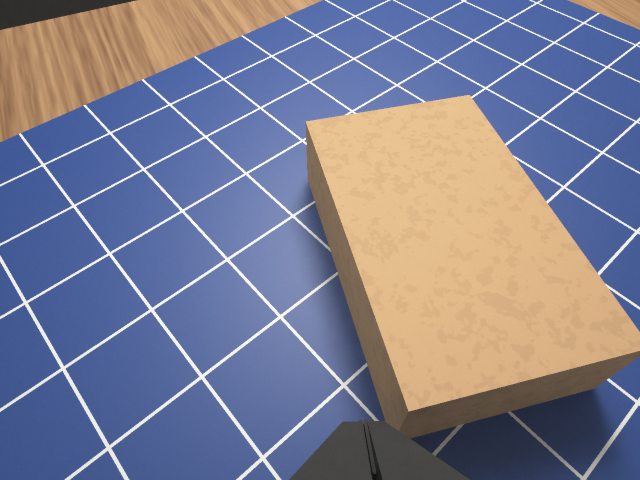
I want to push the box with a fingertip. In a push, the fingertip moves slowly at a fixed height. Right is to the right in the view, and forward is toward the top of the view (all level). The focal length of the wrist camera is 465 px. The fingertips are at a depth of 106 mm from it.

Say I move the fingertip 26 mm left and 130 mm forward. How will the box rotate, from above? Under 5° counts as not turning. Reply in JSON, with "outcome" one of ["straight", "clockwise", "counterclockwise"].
{"outcome": "straight"}

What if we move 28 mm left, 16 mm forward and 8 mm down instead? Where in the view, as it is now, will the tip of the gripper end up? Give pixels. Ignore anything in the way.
[250, 377]

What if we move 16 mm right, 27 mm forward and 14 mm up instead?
[428, 299]

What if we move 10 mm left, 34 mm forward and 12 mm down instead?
[319, 320]

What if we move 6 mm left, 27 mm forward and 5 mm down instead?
[333, 334]
